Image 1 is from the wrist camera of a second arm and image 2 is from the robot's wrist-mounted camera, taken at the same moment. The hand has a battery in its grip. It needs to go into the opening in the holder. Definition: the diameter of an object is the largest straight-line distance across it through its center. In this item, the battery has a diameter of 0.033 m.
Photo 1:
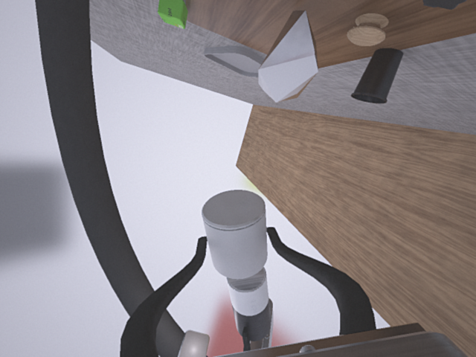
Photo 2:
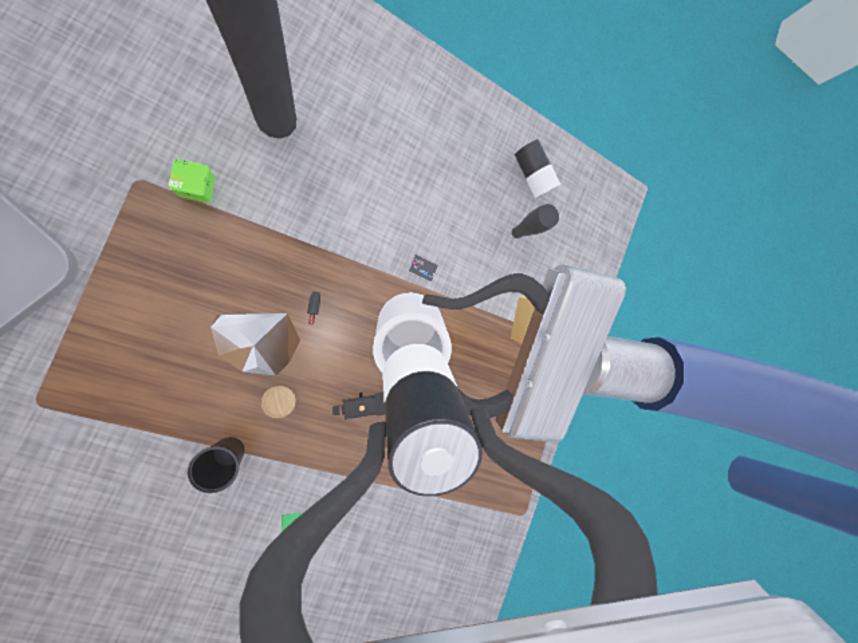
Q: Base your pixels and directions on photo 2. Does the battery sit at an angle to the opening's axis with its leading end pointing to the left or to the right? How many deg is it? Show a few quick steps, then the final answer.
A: Leading end at [415, 373]
50 mm back along its center line: [431, 439]
If it were straight, that would be at [421, 435]
The difference has a component of 9.3 px to the right
At about 2.7 px/mm, that's 9.3 / 2.7 = 3.4 mm
Its back end leans asin(3.4 / 50) = 4° that way, so its leading end points to the left
Final answer: left, 4°

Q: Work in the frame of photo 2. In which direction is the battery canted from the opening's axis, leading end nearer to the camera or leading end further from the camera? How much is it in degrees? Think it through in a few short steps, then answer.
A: Leading end at [415, 373]
50 mm back along its center line: [431, 439]
If it were straight, that would be at [421, 435]
The difference has a component of 5.1 px further from the camera
At about 2.27 px/mm, that's 5.1 / 2.27 = 2.2 mm
Its back end leans asin(2.2 / 50) = 3° that way, so its leading end points nearer to the camera
Final answer: nearer, 3°

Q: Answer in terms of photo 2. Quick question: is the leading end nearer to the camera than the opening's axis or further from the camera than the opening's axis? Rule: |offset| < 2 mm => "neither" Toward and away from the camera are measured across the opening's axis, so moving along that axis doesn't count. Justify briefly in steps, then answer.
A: Photo 2: leading end at [415, 373], opening at [412, 350]
Photo 1: leading end at [246, 274], opening at [239, 253]
Let g be the gap along the axis, d the offset away from photo 2's camera, and s the offset to the right in photo 2
s ≈ 0.7 mm
In photo 2 it looks 11.9 mm out along the axis: 0.39 g + 0.92 d = 11.9
In photo 1 it looks 16.1 mm out along the axis: 0.67 g + 0.23 d + 0.7 s = 16.1
Solving: g = 22.1 mm, d = 3.6 mm
Final answer: further
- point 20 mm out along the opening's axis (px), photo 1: [241, 271]
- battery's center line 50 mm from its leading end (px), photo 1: [252, 313]
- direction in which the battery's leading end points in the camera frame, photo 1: [-0.13, -0.92, -0.38]
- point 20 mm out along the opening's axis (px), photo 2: [413, 365]
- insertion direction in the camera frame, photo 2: [-0.08, -0.32, 0.95]
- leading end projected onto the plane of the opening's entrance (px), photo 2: [414, 356]
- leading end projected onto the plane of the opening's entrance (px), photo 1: [243, 255]

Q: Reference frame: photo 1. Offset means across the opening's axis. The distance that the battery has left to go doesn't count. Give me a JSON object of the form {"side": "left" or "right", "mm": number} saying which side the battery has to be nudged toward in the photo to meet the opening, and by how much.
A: {"side": "left", "mm": 3.2}

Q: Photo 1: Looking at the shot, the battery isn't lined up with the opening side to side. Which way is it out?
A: Right
